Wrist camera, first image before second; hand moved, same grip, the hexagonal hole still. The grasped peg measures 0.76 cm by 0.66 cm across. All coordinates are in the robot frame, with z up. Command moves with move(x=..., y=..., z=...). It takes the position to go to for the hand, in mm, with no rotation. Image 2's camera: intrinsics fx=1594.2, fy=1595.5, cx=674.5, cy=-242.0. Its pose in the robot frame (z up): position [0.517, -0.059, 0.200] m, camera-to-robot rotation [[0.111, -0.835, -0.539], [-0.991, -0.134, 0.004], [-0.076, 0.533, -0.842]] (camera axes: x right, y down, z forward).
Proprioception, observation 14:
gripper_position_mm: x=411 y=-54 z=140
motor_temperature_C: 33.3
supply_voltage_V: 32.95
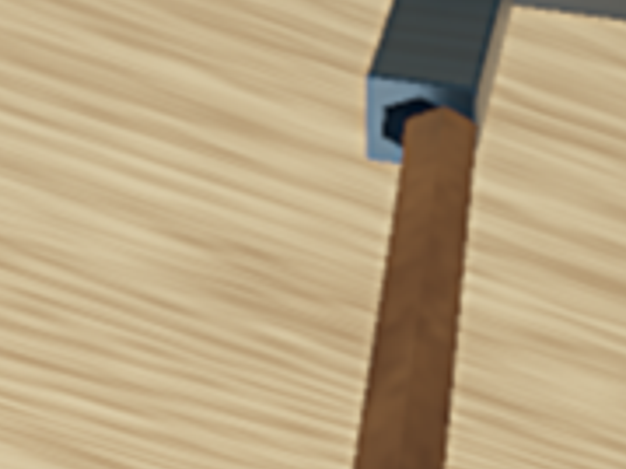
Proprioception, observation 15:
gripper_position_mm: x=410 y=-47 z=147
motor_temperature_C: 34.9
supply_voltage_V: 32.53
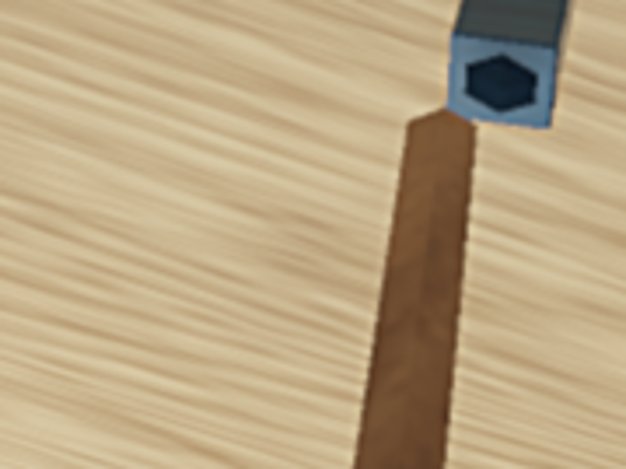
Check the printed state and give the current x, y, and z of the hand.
x=410 y=-47 z=147
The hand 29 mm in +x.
move(x=439, y=-47, z=147)
